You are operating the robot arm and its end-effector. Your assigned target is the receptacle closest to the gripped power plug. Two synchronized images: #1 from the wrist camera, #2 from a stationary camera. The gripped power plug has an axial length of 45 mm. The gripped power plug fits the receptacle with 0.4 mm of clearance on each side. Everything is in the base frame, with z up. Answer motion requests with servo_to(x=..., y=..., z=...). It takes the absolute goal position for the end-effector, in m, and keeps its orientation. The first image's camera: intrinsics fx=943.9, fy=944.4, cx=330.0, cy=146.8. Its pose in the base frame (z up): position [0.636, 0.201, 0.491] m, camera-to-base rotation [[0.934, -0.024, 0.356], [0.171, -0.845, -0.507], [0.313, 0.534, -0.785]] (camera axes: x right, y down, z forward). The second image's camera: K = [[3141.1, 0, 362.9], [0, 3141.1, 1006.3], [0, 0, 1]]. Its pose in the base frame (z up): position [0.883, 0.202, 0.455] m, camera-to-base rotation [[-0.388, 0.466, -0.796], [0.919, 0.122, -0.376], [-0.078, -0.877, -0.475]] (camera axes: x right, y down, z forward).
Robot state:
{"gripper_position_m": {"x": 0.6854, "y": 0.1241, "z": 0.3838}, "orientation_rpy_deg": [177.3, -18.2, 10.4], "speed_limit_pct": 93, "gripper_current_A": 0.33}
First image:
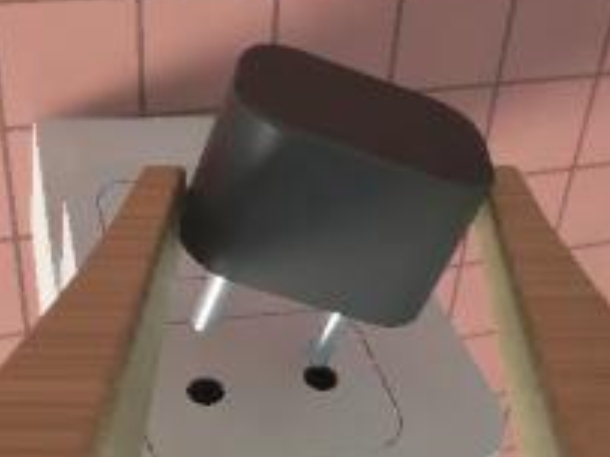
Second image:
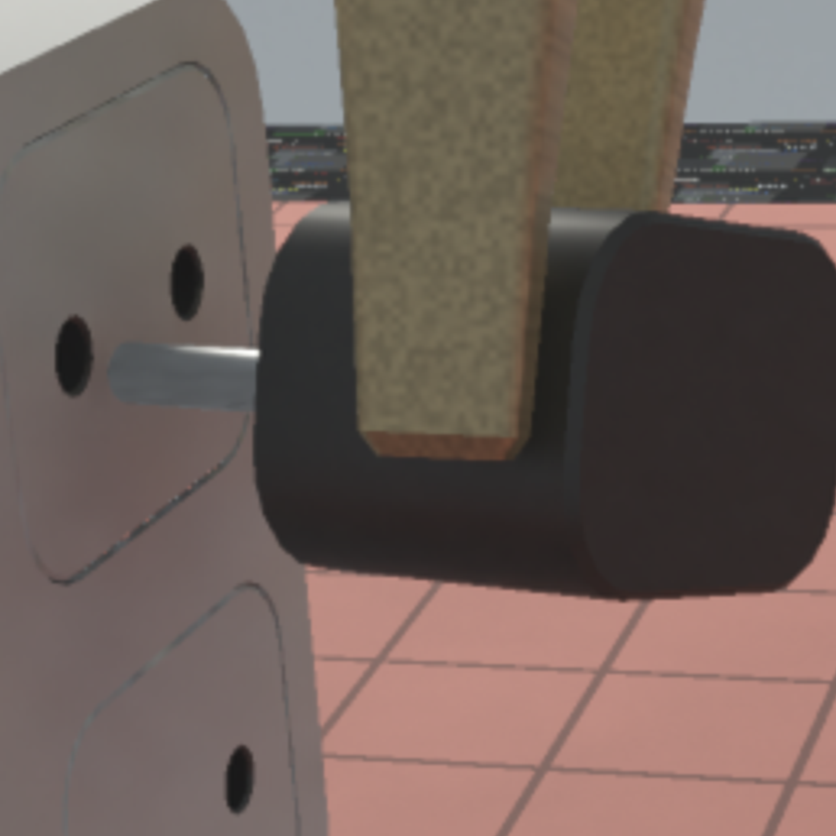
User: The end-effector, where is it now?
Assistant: {"x": 0.6854, "y": 0.1241, "z": 0.3838}
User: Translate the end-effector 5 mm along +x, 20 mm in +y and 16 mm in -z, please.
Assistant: servo_to(x=0.6904, y=0.1441, z=0.3678)
